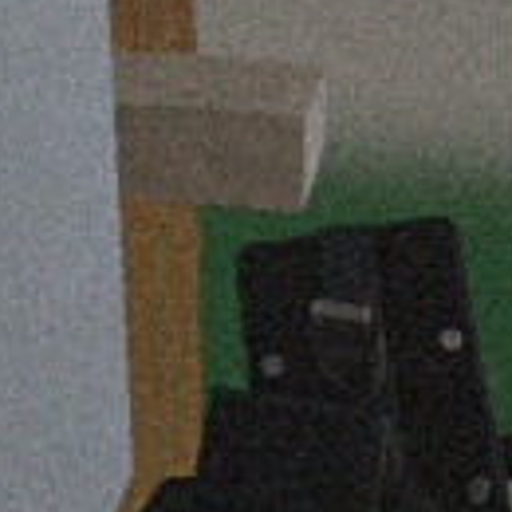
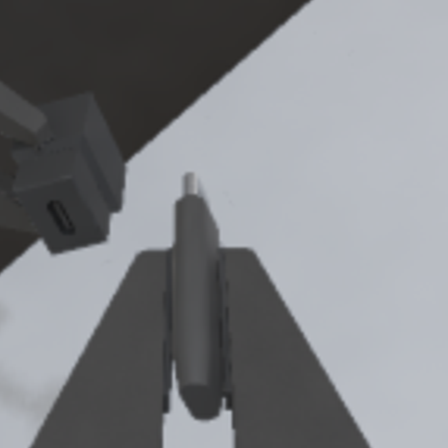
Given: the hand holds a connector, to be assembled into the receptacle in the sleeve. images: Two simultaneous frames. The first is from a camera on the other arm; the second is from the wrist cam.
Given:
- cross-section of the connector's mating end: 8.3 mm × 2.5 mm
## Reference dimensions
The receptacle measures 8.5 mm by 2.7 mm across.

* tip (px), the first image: (340, 310)
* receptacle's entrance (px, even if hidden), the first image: (308, 487)
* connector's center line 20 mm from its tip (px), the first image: (348, 348)
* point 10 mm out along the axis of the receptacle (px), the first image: (315, 496)
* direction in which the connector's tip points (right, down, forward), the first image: [-0.09, -0.35, -0.93]
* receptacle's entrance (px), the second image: (61, 218)
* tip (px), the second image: (196, 188)
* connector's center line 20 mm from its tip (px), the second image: (198, 278)
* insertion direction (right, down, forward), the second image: [-0.06, -0.55, 0.83]
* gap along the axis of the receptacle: 1 mm
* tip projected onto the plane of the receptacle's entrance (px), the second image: (196, 183)
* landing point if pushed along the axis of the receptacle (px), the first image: (339, 307)
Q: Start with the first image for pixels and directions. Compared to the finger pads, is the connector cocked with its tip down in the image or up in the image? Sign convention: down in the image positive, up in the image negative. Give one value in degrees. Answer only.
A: 0
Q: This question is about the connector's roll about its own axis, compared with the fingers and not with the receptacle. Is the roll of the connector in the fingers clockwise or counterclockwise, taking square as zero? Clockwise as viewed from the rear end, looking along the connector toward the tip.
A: counterclockwise
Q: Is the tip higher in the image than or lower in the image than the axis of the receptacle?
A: higher
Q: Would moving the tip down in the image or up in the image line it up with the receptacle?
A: down
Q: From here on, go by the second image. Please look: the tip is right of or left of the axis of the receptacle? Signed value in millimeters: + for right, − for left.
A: 23
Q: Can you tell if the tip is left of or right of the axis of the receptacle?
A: right
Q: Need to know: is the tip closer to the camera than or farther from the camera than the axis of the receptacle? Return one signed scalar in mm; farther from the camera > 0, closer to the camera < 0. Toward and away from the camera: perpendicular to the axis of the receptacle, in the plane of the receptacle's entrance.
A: -10
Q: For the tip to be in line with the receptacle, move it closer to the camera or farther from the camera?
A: farther
